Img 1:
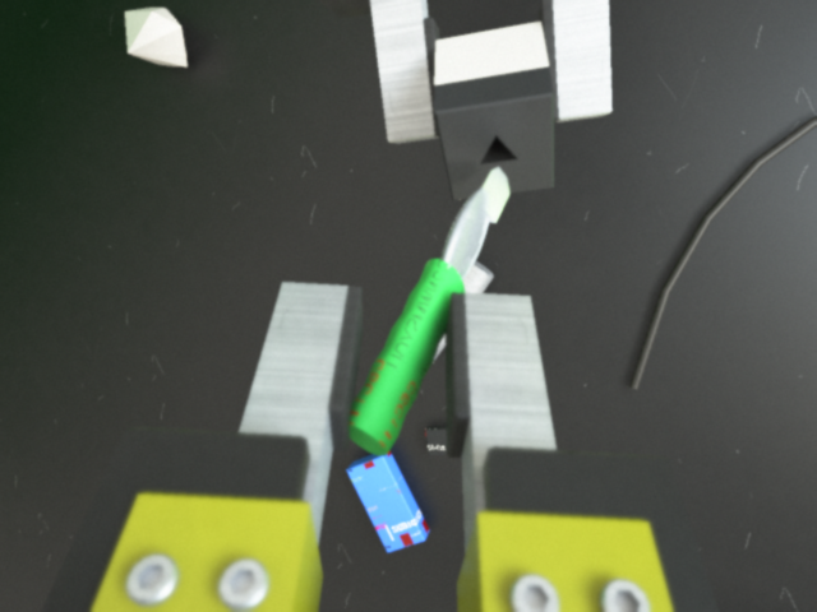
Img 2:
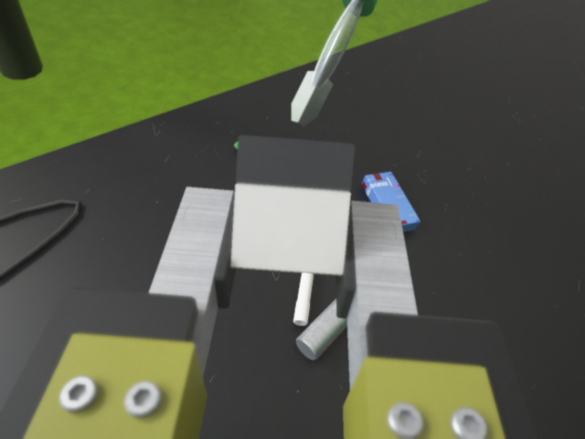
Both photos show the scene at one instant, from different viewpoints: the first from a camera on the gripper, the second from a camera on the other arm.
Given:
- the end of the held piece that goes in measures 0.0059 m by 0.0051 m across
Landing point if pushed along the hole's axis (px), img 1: [498, 158]

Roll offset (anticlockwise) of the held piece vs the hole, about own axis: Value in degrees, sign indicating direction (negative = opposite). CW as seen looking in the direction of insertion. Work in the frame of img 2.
0
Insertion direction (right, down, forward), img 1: [0.04, -0.81, 0.58]

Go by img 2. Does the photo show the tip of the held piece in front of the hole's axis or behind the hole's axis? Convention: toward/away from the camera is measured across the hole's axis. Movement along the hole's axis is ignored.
Behind

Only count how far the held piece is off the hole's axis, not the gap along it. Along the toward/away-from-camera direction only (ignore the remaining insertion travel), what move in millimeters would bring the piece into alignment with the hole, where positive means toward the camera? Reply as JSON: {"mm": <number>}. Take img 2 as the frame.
{"mm": 1.3}
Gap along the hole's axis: 0.42 cm
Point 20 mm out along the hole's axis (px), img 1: [503, 231]
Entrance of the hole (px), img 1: [497, 153]
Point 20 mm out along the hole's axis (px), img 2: [303, 40]
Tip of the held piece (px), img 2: [297, 123]
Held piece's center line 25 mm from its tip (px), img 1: [447, 276]

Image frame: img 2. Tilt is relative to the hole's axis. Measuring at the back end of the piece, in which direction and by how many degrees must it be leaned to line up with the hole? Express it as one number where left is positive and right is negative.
+23°

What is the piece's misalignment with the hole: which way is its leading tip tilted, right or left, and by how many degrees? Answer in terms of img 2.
Left, 23 degrees
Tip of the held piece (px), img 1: [499, 173]
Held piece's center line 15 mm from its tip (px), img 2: [331, 55]
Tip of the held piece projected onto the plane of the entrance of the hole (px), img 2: [296, 143]
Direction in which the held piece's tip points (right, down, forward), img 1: [0.42, -0.79, 0.45]
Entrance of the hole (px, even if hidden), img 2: [295, 143]

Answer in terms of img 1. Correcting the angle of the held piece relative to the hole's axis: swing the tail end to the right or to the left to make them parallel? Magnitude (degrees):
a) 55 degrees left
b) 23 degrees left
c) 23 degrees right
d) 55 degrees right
c

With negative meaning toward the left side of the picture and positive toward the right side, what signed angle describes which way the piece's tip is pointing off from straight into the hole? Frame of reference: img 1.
+23°
